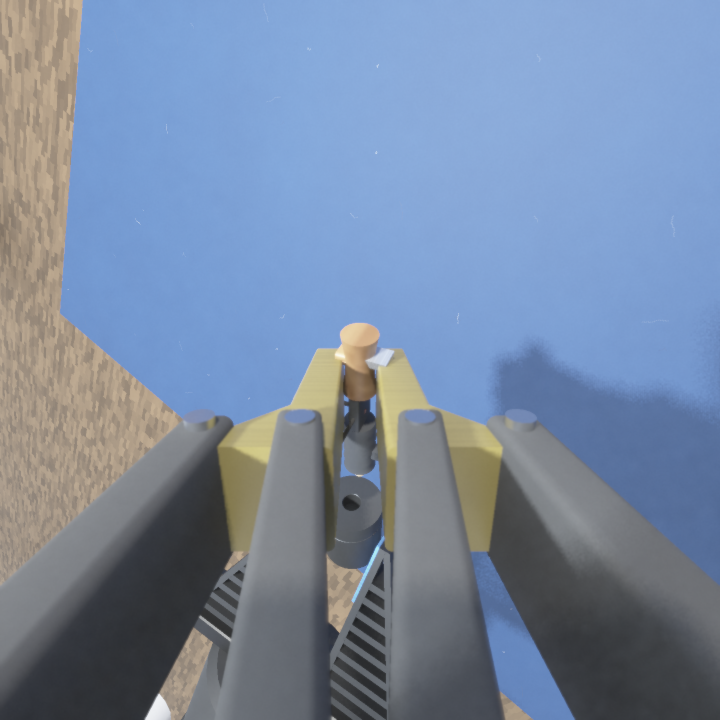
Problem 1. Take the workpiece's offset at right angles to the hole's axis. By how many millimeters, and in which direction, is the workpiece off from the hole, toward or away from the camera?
1.5 mm away from the camera
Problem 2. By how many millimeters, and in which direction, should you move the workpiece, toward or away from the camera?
1.5 mm toward the camera
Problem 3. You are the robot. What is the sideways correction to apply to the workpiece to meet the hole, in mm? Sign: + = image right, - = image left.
-2.5 mm
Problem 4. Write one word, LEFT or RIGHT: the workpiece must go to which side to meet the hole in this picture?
LEFT
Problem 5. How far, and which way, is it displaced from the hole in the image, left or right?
2.5 mm right
